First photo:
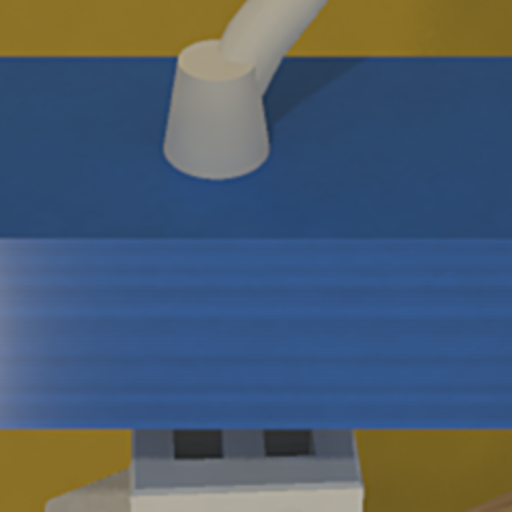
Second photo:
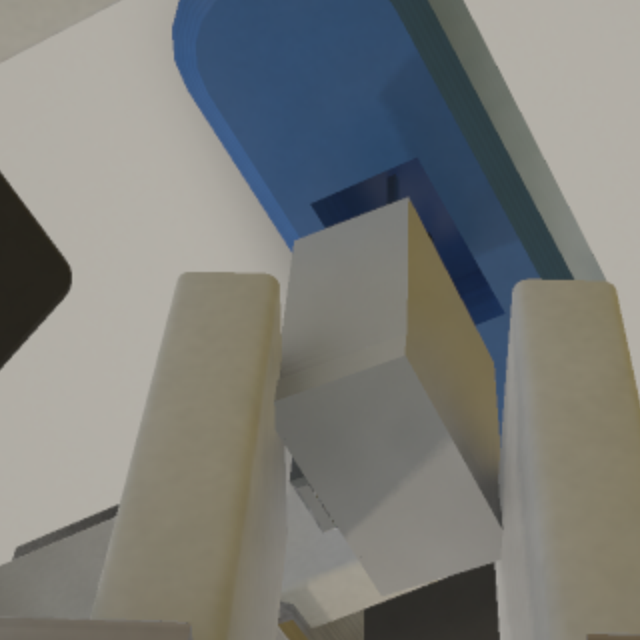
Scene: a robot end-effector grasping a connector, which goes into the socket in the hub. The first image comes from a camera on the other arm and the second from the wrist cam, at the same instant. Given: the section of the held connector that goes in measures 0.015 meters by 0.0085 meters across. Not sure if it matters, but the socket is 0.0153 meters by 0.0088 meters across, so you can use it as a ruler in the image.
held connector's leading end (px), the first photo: (243, 438)
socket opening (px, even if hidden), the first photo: (216, 351)
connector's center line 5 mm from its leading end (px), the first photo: (242, 491)
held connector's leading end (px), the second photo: (396, 300)
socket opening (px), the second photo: (410, 260)
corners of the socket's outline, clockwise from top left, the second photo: (310, 203), (417, 157), (505, 313), (403, 354)
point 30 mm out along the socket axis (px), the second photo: (407, 544)
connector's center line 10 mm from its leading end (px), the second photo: (394, 389)
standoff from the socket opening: 7.7 mm
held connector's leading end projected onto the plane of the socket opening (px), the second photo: (398, 242)
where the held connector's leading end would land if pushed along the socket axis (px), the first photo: (244, 352)
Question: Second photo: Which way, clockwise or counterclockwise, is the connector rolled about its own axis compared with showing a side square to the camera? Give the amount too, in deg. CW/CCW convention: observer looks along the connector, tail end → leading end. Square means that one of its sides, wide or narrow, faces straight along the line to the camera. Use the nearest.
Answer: 25° counterclockwise
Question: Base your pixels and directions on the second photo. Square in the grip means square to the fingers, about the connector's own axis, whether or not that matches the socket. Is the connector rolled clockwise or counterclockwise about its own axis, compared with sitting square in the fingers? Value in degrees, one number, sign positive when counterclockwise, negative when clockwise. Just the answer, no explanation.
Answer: 25
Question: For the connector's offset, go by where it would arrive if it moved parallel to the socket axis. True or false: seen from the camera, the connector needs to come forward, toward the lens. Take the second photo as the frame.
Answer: False
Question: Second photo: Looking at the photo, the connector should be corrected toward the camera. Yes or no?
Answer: No
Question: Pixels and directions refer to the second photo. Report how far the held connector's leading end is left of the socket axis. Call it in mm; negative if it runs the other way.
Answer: 0.9
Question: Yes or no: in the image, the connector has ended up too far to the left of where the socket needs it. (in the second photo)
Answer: Yes
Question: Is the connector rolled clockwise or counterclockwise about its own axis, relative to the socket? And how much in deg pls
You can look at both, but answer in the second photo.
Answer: 2° clockwise
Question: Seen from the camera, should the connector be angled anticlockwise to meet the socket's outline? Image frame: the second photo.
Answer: Yes
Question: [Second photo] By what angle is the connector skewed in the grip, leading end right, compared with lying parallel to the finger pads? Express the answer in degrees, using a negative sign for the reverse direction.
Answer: 0
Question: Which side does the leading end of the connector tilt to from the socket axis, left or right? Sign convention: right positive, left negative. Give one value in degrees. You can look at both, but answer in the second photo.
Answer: 0
